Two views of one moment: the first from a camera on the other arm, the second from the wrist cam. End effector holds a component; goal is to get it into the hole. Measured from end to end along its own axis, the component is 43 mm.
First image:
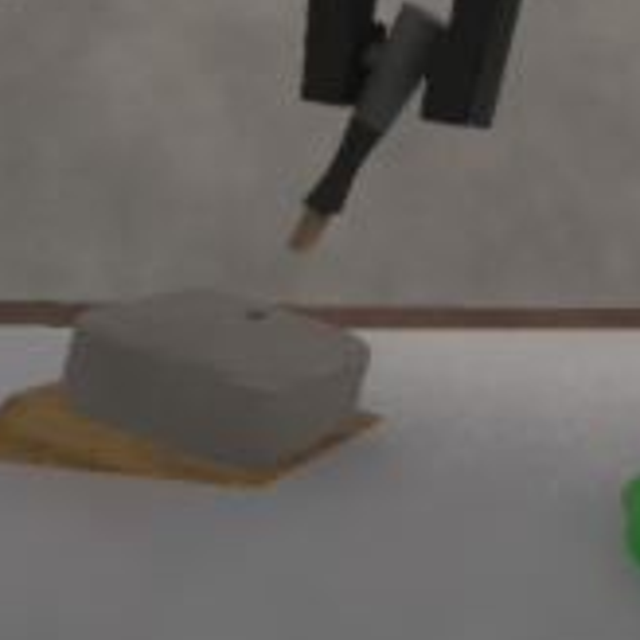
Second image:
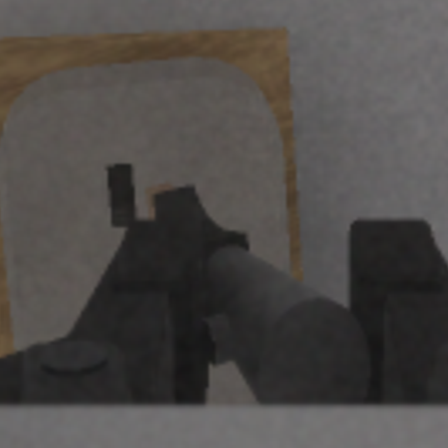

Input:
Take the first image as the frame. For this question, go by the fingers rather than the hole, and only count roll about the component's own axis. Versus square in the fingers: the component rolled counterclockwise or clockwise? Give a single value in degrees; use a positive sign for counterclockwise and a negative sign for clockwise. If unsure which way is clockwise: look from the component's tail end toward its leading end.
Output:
7

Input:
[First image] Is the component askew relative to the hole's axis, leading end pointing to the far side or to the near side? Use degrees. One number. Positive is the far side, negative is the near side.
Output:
5

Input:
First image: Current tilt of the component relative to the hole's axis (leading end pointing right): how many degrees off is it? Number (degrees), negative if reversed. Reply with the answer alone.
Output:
-14

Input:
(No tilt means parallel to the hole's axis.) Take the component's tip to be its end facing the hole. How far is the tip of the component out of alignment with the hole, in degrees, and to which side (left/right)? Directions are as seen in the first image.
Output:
14 degrees, left

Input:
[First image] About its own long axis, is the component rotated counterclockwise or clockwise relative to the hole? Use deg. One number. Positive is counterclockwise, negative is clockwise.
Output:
3

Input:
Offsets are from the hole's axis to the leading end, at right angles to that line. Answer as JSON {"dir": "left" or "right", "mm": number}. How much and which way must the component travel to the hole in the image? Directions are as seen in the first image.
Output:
{"dir": "left", "mm": 4}

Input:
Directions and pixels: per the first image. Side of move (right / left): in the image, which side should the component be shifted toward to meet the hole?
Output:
Left

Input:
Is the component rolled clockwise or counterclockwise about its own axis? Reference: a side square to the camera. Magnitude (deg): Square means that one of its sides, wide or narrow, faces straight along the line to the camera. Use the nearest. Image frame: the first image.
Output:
Hard to tell from this view: probably between 21° clockwise and 19° counterclockwise. A closer look or another angle would help.
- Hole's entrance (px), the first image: (254, 314)
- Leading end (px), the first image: (299, 247)
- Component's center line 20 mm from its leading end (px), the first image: (359, 141)
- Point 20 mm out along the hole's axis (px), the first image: (286, 196)
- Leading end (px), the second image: (157, 212)
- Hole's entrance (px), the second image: (122, 195)
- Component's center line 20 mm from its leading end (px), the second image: (218, 275)
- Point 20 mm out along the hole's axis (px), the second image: (124, 255)
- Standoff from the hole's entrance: 12 mm
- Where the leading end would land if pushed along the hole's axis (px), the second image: (153, 178)
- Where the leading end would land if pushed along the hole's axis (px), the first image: (279, 320)

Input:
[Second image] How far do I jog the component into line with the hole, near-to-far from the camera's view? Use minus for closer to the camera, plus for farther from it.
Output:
+2 mm

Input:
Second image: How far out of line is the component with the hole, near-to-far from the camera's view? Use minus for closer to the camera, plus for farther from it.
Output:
-2 mm
